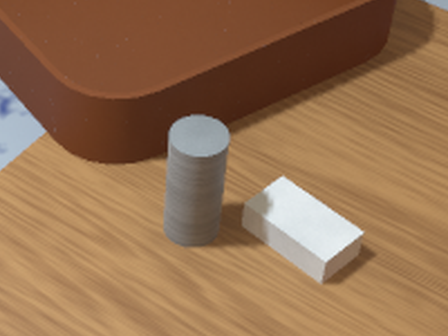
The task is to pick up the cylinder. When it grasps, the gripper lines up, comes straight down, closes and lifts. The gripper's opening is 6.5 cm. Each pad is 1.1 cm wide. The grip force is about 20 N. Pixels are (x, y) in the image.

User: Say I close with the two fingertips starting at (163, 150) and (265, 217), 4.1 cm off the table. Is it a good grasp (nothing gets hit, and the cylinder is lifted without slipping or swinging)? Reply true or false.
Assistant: true
